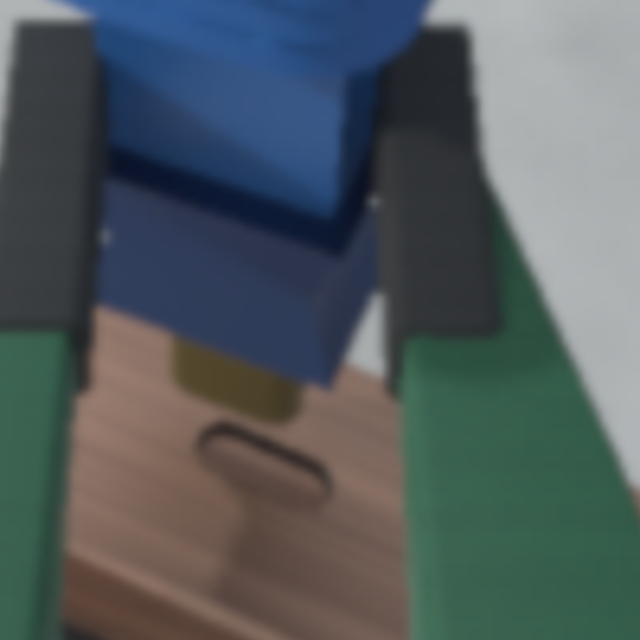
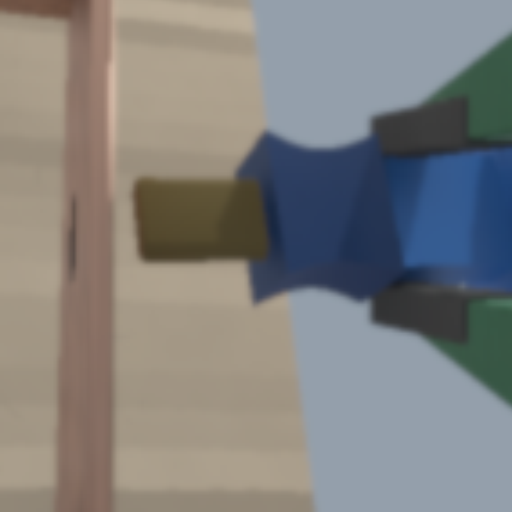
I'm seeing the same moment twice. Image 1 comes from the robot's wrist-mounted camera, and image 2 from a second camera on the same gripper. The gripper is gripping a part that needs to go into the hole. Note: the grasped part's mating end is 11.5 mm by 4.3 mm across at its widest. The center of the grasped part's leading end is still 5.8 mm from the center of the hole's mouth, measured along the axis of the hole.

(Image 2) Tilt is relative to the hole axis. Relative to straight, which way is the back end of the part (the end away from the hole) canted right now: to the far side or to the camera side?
Far side

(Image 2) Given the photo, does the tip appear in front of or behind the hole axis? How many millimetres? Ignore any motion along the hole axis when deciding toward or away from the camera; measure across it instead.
behind, 3.7 mm

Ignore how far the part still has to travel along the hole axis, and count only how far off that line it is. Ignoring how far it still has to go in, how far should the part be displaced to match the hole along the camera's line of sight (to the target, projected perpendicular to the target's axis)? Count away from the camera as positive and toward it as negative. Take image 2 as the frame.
-3.7 mm

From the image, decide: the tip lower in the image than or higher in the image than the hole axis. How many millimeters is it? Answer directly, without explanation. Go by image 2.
higher, 2.8 mm

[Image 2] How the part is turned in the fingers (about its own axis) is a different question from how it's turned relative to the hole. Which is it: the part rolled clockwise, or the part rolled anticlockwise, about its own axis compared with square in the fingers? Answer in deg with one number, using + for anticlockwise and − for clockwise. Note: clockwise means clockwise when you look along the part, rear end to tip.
-23

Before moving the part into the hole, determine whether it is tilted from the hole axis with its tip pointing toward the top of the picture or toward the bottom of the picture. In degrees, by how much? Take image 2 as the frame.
down, 4 degrees

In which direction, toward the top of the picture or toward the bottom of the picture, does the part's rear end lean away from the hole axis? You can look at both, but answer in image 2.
up

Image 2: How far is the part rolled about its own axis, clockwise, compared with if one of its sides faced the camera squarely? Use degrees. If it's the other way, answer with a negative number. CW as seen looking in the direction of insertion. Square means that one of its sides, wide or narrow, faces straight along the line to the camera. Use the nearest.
23
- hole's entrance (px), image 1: [264, 464]
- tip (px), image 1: [237, 390]
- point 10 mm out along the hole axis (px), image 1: [275, 409]
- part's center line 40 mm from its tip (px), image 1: [240, 61]
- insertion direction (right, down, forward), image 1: [-0.05, 0.57, 0.82]
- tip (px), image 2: [138, 219]
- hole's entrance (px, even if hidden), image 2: [95, 238]
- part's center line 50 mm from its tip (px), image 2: [480, 219]
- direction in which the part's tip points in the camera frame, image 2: [-0.96, 0.00, -0.27]
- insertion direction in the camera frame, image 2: [-0.97, -0.07, -0.21]
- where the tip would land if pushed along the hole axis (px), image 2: [93, 216]
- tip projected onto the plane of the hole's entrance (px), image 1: [231, 423]

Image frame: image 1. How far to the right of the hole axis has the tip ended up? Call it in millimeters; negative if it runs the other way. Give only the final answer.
-3.3

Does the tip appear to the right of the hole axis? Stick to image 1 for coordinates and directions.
no
